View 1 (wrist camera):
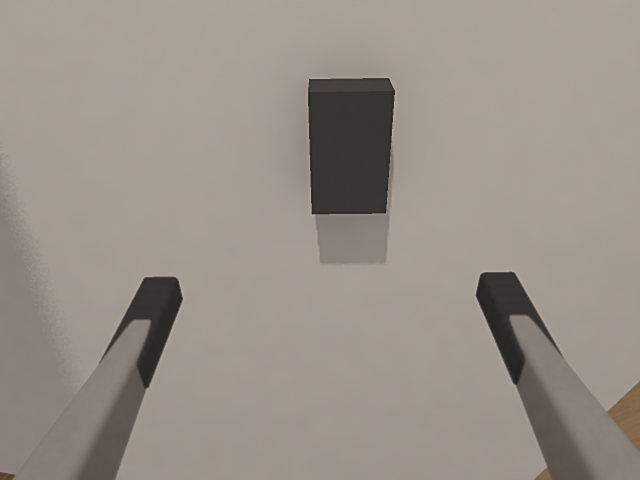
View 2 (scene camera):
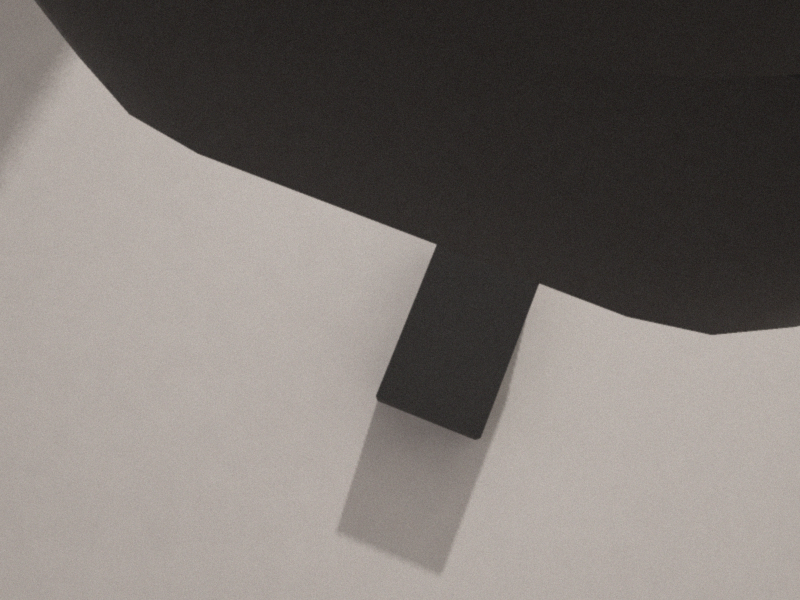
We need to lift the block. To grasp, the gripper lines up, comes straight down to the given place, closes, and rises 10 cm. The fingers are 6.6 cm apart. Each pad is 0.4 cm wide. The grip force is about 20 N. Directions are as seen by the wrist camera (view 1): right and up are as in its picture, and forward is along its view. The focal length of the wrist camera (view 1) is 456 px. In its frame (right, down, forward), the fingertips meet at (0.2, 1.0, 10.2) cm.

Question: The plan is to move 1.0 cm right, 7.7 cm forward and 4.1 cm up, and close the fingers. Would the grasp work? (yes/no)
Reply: no

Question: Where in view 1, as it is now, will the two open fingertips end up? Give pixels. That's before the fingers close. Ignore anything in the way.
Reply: (266, 162) and (434, 159)

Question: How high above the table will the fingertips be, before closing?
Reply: 2.4 cm

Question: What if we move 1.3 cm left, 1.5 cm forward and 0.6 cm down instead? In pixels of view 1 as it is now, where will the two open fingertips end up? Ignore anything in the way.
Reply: (149, 304) and (406, 301)

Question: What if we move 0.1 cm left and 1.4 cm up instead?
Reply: (176, 227) and (472, 223)
